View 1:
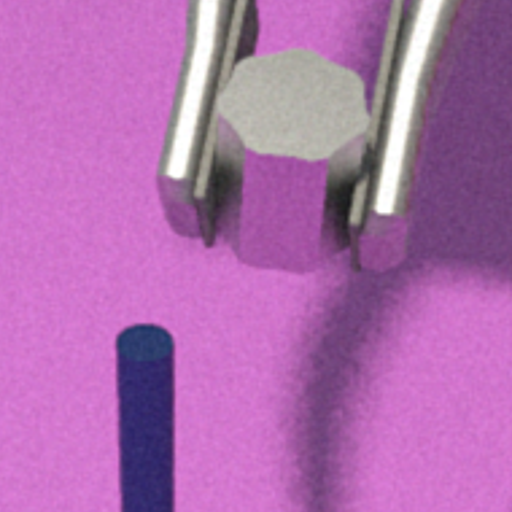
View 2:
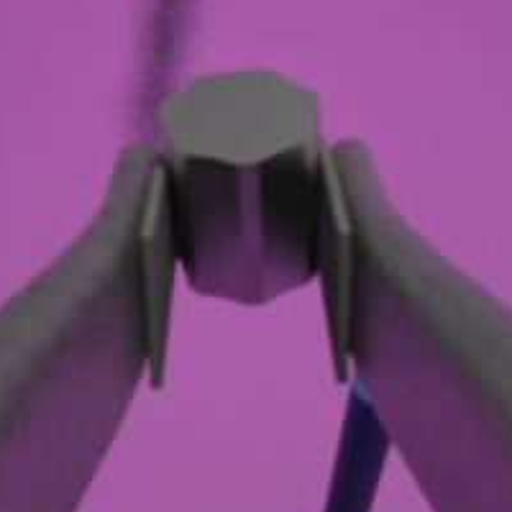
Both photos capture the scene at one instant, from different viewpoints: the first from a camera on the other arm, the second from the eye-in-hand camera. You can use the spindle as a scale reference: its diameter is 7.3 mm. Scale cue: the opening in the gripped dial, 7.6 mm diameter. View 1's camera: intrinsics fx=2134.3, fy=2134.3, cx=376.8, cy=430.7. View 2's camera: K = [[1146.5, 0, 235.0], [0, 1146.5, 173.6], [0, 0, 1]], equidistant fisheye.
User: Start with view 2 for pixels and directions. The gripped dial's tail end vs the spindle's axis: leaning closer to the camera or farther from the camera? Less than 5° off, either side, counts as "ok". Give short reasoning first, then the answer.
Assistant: Lower end at (248, 254)
10 mm back along its center line: (244, 184)
If it were straight, that would be at (251, 199)
The difference has a component of 14.6 px farther from the camera
At about 7.59 px/mm, that's 14.6 / 7.59 = 1.9 mm
Its tail end leans asin(1.9 / 10) = 11° that way, so its lower end points closer to the camera
Final answer: Farther
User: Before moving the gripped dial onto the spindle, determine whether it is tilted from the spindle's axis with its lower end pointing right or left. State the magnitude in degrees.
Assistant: Right, 6°
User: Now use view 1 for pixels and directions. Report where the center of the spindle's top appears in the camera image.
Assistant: (144, 341)
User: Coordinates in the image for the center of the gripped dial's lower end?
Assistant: (284, 221)
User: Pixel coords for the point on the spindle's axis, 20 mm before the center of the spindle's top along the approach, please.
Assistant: (142, 211)
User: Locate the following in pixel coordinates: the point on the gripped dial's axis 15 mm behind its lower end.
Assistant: (292, 130)
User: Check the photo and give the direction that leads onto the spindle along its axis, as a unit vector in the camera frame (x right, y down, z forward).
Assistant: [-0.06, 0.73, 0.68]
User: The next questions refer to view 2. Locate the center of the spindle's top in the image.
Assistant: (380, 379)
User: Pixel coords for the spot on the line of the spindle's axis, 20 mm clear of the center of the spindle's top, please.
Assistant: (401, 293)
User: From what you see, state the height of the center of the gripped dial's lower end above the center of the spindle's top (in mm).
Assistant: 23.7 mm
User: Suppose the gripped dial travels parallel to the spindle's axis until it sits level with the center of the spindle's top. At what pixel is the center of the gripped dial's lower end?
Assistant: (244, 362)
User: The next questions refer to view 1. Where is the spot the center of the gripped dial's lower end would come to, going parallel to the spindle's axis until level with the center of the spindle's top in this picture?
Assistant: (278, 377)
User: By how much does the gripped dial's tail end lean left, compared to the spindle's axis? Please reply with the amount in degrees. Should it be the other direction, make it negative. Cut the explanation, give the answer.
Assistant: -1
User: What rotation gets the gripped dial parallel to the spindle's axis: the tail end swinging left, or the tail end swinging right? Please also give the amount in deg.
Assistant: Left, 1°
